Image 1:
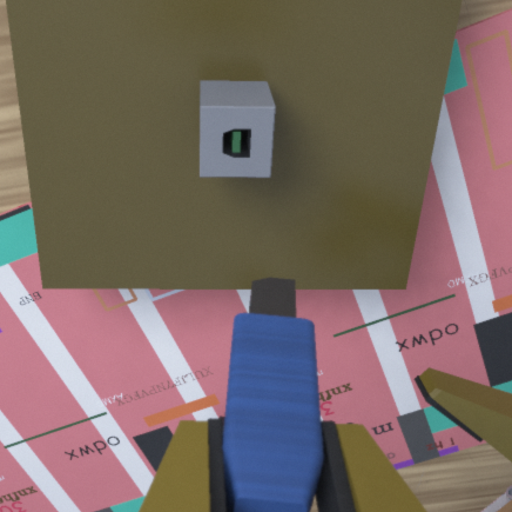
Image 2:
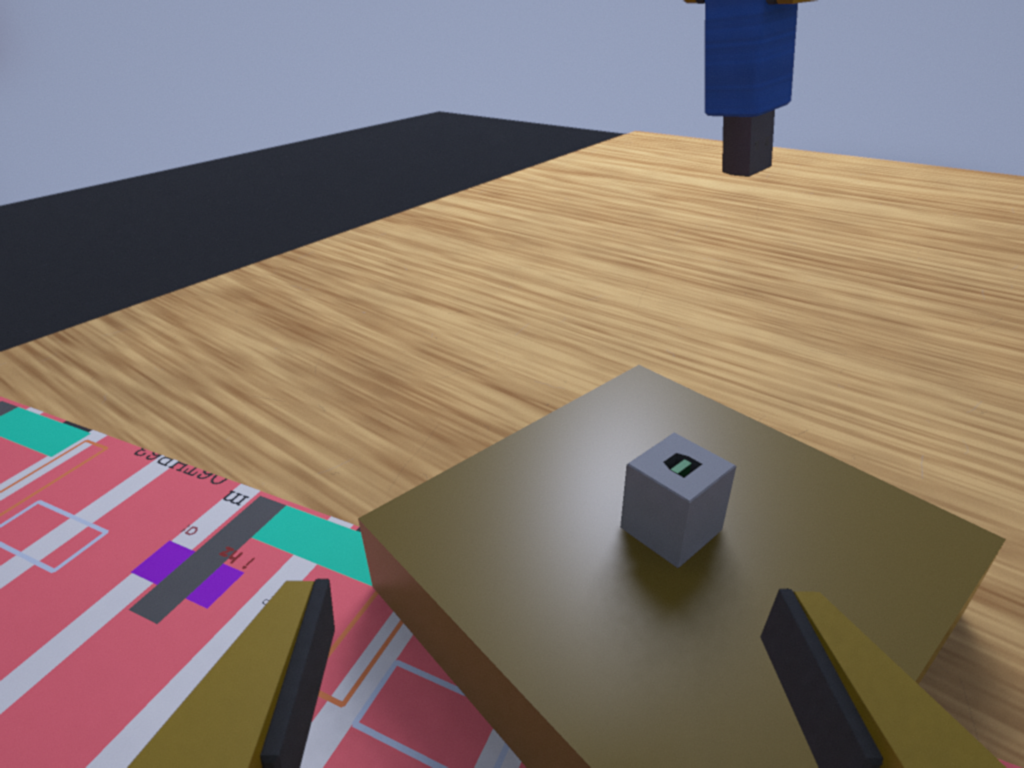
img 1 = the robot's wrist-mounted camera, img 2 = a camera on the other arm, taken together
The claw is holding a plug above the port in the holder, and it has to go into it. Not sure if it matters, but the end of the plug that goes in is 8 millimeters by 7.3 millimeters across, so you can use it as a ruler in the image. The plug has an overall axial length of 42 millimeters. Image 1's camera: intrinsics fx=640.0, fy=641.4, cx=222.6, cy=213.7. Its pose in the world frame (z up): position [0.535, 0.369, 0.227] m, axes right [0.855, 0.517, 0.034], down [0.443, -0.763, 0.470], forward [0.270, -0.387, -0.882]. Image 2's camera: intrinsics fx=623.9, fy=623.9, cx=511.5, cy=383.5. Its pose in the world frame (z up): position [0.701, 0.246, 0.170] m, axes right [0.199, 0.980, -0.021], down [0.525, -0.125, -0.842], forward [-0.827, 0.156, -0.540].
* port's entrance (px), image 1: (236, 143)
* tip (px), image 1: (271, 294)
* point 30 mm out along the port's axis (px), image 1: (243, 189)
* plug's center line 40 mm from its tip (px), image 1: (268, 506)
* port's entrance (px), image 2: (681, 464)
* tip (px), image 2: (744, 170)
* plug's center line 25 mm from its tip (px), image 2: (749, 36)
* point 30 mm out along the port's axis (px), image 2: (696, 371)
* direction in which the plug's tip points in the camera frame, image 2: [0.15, 0.84, 0.51]
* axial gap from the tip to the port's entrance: 79 mm
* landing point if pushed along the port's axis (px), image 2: (693, 461)
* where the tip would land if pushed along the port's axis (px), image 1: (243, 132)
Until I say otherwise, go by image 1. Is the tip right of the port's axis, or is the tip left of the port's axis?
right
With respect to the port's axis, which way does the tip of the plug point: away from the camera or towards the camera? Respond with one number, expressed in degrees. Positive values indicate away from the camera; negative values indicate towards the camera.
-4
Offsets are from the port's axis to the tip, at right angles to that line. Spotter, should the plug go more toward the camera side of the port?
No
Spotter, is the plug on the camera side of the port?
Yes
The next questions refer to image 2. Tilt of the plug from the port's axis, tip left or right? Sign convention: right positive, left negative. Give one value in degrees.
8
